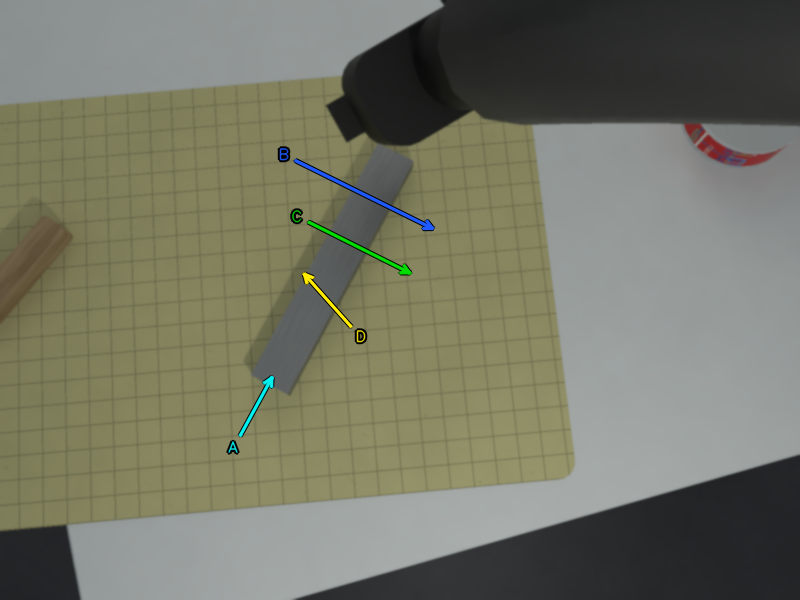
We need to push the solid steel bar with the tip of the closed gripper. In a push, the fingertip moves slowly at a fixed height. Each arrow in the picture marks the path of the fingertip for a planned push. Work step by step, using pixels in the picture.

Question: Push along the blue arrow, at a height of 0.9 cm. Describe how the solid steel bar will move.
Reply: Center of mass: (334, 267)
Path: (295, 160) to (432, 228)
Looking along the push, its line passes 5.8 cm left of the center of mass.
Pushing on the left turns it clockwise.
Answer: It slides, and turns clockwise by about 35° (seen from above).
